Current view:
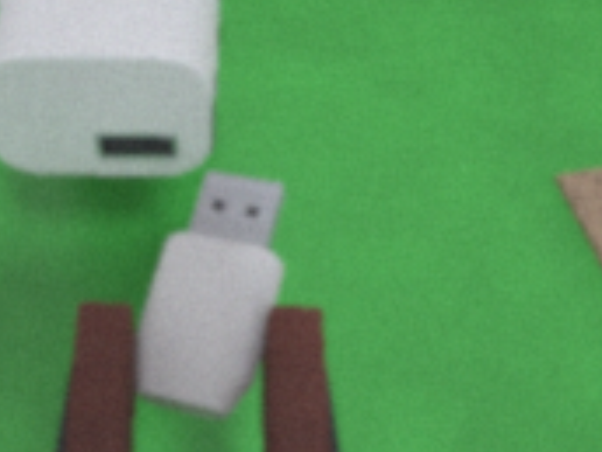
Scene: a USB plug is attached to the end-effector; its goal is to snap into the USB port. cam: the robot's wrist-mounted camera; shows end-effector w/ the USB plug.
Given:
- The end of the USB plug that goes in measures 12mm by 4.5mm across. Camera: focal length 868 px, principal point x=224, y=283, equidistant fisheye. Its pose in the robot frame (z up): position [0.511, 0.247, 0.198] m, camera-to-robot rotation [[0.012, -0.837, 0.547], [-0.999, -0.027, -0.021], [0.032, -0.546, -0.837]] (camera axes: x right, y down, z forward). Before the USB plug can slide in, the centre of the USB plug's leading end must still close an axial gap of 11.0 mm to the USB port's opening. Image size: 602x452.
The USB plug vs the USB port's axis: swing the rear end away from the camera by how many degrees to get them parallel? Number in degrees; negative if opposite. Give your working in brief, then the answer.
If it were straight, the USB plug would be seen about 50° from end-on
It's seen about 63° from end-on
Its rear end leans 63 - 50 = 13° further from the camera, so its leading end points nearer to the camera
Answer: -13

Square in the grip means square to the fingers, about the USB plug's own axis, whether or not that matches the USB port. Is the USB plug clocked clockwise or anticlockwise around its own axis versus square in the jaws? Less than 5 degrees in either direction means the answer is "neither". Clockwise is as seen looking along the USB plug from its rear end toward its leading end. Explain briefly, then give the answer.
Across its leading end, its midline runs from x=209, y=177 to x=284, y=190
Square in the fingers, that would run from x=208, y=174 to x=284, y=193
So it's rolled about 9° anticlockwise
Answer: anticlockwise

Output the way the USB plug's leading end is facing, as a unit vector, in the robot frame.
[0.95, -0.24, 0.21]

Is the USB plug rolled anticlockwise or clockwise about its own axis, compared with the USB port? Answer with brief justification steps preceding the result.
Across its leading end, its midline runs from x=209, y=177 to x=284, y=190
Matched to the USB port, that would run from x=208, y=174 to x=284, y=192
So it's rolled about 8° anticlockwise
Answer: anticlockwise

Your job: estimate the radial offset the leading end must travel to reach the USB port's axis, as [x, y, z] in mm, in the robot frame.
[0.0, 17.8, -4.4]

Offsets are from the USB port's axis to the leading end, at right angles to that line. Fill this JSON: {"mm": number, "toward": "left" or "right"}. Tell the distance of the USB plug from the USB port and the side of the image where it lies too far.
{"mm": 17.7, "toward": "right"}

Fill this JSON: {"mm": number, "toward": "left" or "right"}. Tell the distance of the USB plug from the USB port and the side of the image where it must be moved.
{"mm": 17.7, "toward": "left"}

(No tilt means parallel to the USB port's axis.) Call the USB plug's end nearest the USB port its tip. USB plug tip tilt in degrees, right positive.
14

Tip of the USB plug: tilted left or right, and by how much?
Right by 14°

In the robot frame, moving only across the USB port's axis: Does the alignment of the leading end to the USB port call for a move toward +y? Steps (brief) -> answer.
Move to the right ≈ -17.7 mm, along [0.00, -1.00, -0.03]
Move further from the camera ≈ 4.9 mm, along [0.00, 0.03, -1.00]
y: -17.7 × -1.0 + 4.9 × 0.03 = 17.8 mm
Answer: yes

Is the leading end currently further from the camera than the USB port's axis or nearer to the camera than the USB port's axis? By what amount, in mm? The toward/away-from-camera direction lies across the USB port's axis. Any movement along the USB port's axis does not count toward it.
4.9 mm nearer

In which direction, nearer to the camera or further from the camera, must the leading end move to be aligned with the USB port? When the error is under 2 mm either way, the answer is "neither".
further

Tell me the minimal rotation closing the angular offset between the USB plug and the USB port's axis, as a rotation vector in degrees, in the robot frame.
[0, 12, 14]

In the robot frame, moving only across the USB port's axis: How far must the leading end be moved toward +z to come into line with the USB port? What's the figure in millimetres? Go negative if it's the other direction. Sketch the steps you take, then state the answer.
Move to the right ≈ -17.7 mm, along [0.00, -1.00, -0.03]
Move further from the camera ≈ 4.9 mm, along [0.00, 0.03, -1.00]
z: -17.7 × -0.03 + 4.9 × -1.0 = -4.4 mm
Answer: -4.4
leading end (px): x=246, y=183
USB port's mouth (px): x=137, y=146
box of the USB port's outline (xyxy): [99, 136, 174, 156]
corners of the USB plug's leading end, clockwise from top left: x=207, y=169, x=283, y=182, x=285, y=197, x=211, y=184
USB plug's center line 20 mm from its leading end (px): x=211, y=301
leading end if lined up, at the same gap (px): x=132, y=198
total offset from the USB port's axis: 18.4 mm
